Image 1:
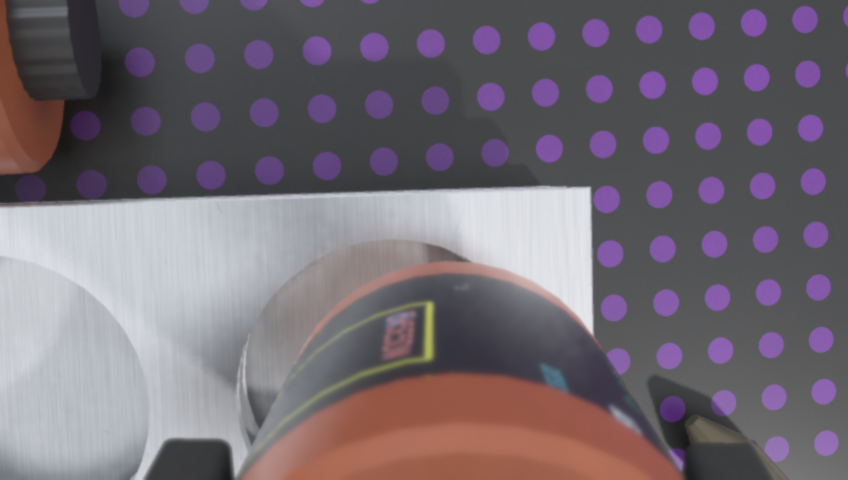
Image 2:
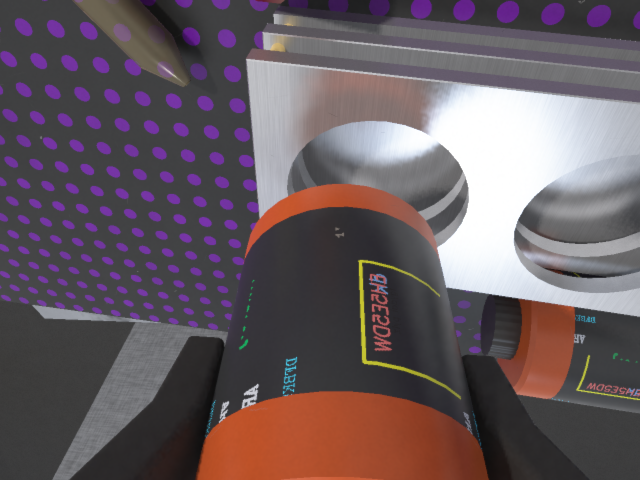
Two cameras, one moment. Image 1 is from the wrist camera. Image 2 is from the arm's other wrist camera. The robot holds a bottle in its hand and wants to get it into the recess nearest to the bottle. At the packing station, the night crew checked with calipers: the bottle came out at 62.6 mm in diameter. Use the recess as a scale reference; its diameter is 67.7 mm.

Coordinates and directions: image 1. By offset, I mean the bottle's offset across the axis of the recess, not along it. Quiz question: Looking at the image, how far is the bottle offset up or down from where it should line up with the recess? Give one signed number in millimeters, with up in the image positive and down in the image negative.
+1.0 mm
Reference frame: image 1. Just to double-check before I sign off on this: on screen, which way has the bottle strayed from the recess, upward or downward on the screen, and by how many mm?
Upward, 1.0 mm
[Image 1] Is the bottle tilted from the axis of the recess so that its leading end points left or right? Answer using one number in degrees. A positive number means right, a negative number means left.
+8
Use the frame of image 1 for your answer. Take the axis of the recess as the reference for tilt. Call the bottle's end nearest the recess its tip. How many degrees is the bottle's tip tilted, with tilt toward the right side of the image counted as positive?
8°
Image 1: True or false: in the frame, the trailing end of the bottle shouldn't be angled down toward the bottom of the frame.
True
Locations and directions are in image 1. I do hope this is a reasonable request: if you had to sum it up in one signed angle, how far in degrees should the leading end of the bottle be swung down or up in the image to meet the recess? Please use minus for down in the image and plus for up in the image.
-6°
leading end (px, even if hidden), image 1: (450, 422)
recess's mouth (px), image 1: (392, 392)
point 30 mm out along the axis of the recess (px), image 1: (407, 427)
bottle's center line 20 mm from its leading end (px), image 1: (453, 464)
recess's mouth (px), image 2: (375, 200)
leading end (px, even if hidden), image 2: (341, 258)
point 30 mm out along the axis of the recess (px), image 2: (366, 258)
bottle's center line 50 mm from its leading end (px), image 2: (341, 390)
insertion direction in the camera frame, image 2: [0.17, -0.71, 0.69]
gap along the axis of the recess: 30.9 mm
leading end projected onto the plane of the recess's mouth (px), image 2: (353, 198)
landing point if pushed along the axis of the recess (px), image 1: (429, 386)
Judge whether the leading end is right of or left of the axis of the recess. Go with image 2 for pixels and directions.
left
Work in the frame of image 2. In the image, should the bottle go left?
No
